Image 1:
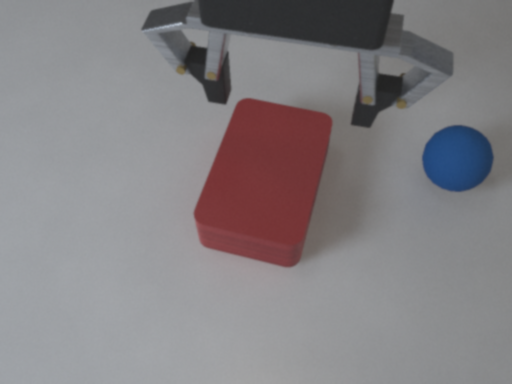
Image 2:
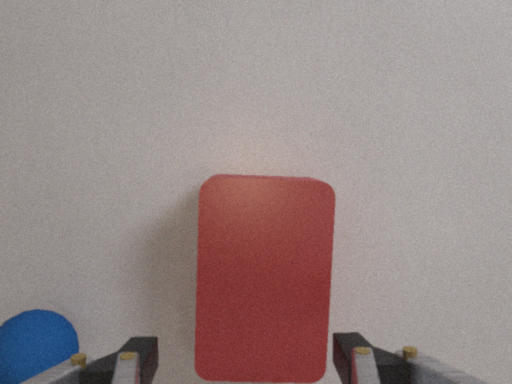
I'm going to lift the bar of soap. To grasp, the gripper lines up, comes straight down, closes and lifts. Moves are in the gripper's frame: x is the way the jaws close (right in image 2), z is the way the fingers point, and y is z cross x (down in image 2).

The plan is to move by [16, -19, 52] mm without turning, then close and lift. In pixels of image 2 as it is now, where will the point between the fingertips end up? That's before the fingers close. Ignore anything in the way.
[279, 262]

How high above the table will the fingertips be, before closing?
6 mm

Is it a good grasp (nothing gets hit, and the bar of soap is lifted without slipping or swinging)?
No.

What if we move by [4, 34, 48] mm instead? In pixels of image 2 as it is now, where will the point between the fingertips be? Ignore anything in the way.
[253, 373]

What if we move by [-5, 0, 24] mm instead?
[233, 324]
